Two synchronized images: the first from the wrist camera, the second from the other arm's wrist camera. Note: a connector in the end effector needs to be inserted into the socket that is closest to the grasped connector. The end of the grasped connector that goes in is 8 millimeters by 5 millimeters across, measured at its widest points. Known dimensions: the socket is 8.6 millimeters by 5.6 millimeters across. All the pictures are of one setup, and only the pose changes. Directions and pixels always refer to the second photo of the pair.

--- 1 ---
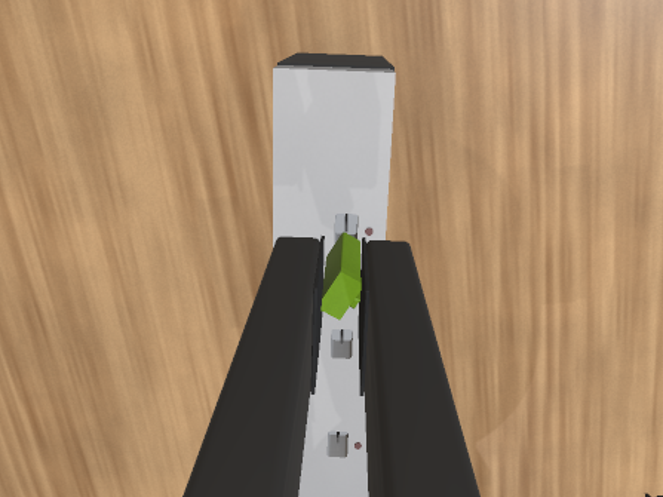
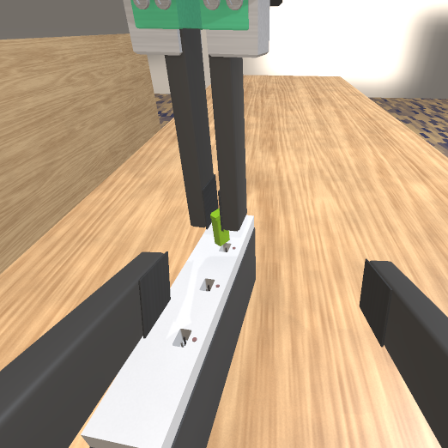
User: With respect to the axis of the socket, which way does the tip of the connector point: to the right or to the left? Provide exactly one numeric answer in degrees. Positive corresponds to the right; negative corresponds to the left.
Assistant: 2
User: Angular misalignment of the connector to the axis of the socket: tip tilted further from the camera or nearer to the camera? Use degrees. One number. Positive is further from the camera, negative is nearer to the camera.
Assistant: 2
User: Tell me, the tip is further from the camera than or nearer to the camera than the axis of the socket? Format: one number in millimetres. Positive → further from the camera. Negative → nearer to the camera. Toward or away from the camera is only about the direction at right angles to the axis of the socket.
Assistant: -2.0
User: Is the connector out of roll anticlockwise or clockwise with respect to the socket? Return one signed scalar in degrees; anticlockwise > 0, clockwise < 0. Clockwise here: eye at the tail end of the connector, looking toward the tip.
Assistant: -29
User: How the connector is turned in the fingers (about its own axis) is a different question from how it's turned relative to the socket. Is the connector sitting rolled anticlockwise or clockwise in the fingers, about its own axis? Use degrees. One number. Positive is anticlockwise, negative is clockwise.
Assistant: -29
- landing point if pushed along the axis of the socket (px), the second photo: (223, 249)
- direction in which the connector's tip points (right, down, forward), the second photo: [0.01, 0.81, 0.59]

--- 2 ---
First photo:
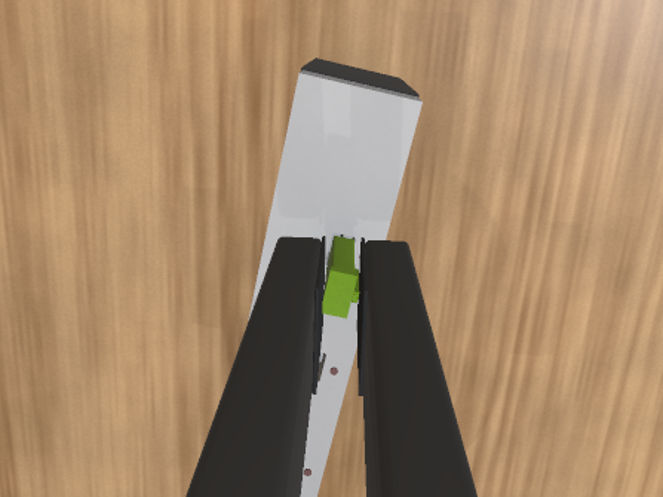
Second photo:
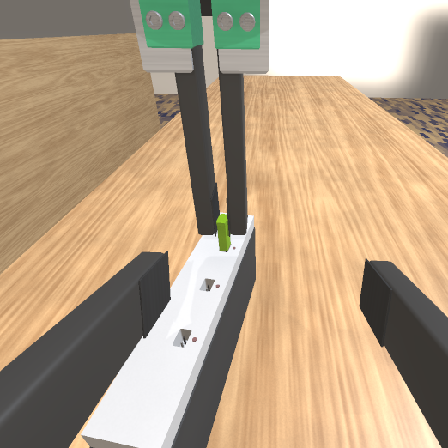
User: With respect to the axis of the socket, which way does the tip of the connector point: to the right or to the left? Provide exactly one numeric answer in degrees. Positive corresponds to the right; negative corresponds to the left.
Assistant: 0
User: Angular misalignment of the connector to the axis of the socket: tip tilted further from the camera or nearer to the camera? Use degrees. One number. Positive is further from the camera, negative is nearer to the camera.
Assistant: 0
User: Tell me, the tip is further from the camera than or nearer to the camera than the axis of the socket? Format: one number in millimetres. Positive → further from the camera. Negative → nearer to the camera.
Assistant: -0.2
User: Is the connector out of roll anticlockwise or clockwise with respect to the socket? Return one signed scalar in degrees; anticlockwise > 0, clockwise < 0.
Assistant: 0
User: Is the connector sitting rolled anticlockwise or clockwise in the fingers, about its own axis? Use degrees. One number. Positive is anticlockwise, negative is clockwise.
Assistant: -11
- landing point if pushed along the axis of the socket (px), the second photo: (225, 247)
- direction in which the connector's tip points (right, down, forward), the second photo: [-0.02, 0.83, 0.55]

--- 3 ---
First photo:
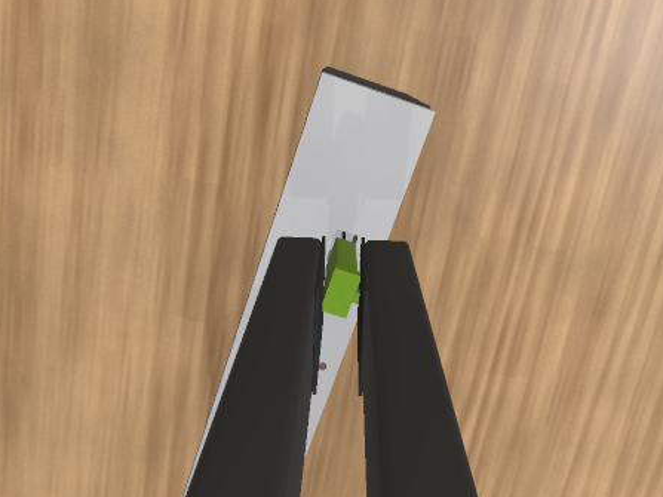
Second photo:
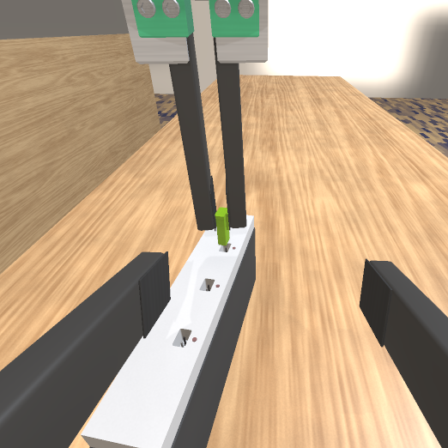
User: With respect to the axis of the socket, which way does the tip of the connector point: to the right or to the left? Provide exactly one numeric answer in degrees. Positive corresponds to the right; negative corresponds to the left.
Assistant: 0
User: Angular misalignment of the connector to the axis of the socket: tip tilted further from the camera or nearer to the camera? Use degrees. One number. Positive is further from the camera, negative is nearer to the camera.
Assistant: 0
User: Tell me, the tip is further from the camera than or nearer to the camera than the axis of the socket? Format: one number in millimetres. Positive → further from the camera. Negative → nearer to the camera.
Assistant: 0.0
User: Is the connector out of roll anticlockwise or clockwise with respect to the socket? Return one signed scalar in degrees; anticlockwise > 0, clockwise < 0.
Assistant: 0
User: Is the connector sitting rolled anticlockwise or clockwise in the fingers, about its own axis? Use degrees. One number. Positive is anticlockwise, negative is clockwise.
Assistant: -17
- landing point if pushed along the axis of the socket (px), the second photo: (224, 247)
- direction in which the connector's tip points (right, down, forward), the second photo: [-0.02, 0.83, 0.56]

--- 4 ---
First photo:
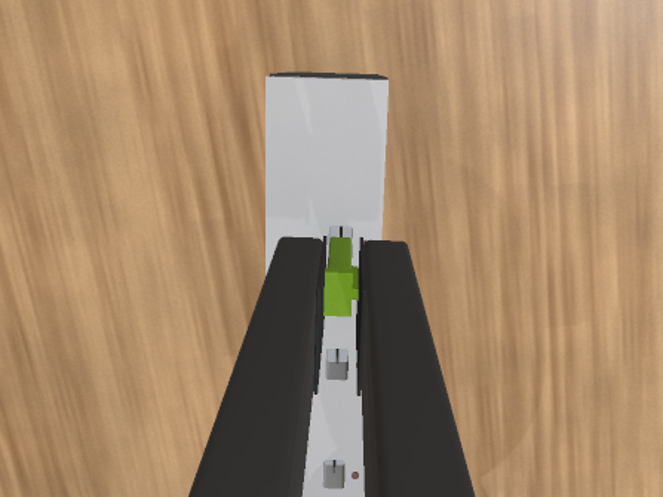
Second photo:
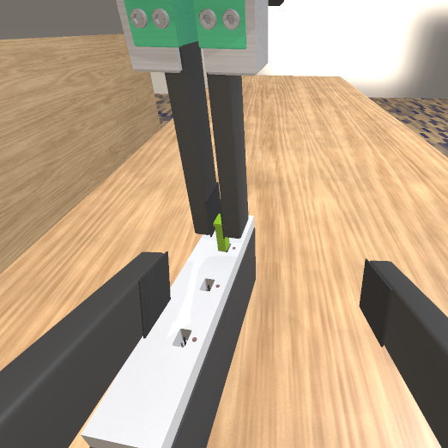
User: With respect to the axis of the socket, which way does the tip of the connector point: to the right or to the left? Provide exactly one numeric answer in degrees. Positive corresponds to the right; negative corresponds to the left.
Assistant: 1
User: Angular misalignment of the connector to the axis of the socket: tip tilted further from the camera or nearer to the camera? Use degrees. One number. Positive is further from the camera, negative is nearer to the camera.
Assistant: 3
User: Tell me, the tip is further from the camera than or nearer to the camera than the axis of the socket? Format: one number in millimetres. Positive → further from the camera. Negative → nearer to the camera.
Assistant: -1.7
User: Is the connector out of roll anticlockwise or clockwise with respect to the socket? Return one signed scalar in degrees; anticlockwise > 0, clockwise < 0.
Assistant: 0
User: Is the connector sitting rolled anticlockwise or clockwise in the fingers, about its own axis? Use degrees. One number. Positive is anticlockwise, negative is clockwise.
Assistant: 0
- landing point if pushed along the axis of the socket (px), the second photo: (224, 249)
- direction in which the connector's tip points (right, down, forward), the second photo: [0.00, 0.80, 0.60]

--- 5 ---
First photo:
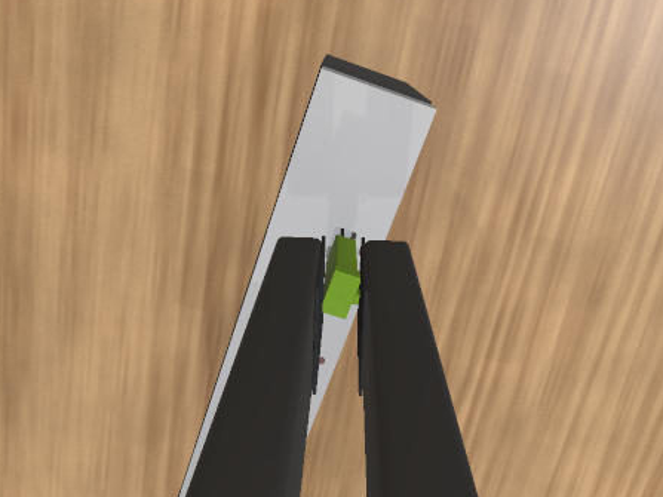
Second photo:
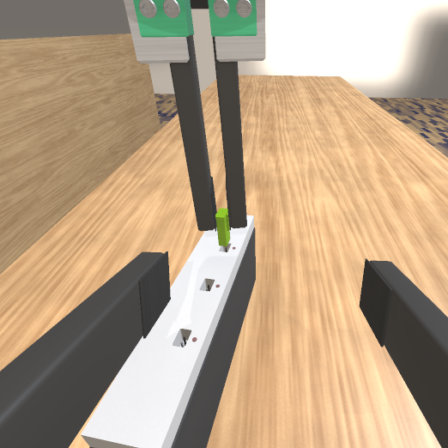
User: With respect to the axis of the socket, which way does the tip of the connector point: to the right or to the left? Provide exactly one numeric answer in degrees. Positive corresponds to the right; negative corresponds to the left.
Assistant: 0
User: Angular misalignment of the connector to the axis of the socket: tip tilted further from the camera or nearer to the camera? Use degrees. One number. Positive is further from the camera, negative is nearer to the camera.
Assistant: 0
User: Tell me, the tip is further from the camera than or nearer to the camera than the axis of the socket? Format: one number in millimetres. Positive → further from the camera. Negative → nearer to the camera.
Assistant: 0.0
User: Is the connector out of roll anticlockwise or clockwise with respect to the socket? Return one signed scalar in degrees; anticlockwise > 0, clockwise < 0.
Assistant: 0
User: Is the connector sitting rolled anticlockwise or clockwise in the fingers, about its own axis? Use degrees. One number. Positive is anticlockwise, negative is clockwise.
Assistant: -17
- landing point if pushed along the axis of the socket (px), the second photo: (225, 247)
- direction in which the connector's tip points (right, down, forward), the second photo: [-0.01, 0.83, 0.56]
